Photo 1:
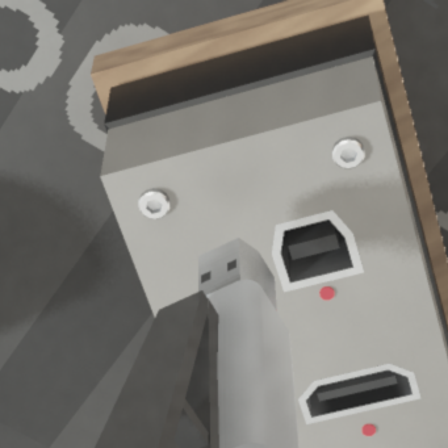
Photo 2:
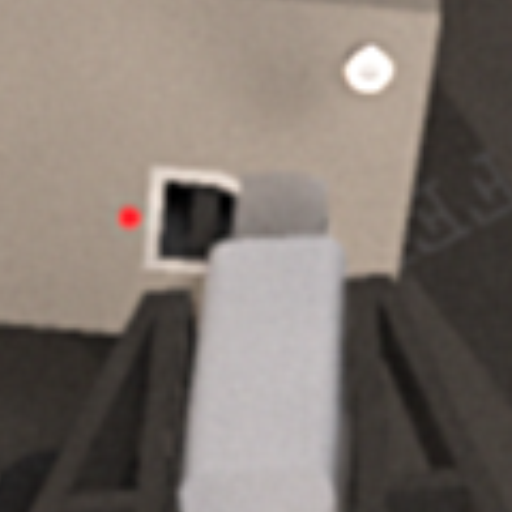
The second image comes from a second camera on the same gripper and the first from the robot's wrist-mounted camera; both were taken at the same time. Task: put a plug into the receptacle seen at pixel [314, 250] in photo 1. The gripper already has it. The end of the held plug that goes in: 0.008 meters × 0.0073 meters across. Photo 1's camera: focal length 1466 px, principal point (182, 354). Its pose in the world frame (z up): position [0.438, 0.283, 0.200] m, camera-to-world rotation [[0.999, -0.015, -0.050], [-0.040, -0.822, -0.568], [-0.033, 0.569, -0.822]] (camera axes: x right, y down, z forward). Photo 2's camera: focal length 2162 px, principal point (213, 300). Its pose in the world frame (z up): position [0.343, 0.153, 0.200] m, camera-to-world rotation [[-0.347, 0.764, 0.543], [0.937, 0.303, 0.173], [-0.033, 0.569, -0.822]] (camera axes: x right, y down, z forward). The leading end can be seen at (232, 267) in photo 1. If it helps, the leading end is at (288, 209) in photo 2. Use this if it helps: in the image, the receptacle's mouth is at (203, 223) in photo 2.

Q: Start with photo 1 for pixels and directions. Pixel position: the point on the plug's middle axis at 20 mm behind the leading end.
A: (235, 364)
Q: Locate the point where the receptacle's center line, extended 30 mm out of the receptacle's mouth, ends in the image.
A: (324, 384)
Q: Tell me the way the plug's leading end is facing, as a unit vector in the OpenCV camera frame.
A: [0.01, -0.60, 0.80]
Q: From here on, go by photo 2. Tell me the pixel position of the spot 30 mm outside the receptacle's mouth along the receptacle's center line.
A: (190, 425)
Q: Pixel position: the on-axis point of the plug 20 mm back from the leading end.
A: (276, 348)
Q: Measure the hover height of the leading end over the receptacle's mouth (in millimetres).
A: 10.8 mm
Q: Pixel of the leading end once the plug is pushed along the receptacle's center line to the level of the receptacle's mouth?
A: (288, 144)
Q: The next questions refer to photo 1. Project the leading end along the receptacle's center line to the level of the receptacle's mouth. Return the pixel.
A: (232, 224)
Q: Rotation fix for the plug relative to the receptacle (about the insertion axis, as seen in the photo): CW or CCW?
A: CW
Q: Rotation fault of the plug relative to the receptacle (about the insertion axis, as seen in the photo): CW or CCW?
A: CCW
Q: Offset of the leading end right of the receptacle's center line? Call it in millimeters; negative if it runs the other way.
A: -10.5
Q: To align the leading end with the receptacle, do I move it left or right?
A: right
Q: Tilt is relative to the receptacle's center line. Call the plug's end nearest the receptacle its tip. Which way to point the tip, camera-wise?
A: Away from the camera.
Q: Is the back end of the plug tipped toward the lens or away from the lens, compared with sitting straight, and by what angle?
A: Away from the lens, 2°
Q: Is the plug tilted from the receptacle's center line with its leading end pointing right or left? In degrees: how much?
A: left, 1°
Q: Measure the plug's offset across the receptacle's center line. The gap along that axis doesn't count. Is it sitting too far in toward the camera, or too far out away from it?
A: Too far in toward the camera
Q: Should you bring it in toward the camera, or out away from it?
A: Out away from it
